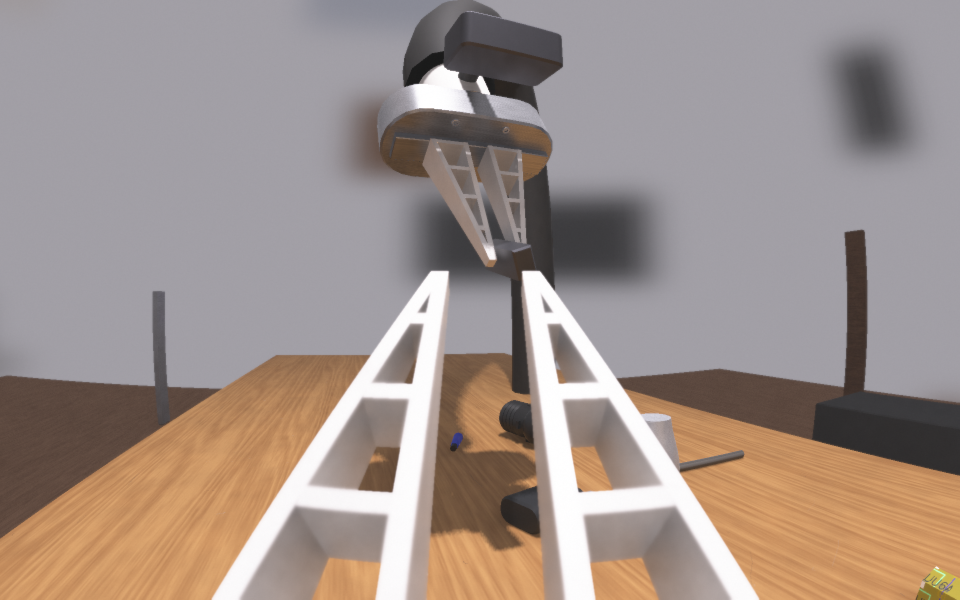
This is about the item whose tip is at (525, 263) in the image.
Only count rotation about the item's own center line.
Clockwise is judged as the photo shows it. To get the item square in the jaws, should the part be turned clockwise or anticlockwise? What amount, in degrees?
20° clockwise
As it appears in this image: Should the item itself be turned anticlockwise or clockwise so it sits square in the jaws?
Clockwise
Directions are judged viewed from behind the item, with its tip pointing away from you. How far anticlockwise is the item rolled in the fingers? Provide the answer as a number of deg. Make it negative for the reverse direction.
-20
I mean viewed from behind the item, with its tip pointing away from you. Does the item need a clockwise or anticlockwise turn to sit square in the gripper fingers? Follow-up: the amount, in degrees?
20° anticlockwise
